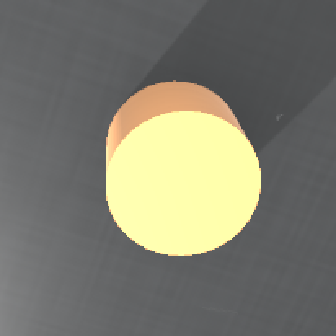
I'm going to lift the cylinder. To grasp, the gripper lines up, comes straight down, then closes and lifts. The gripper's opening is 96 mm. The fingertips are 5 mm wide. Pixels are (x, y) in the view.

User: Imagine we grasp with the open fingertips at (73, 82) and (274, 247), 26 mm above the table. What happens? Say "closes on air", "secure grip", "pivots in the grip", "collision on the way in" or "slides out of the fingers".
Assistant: secure grip
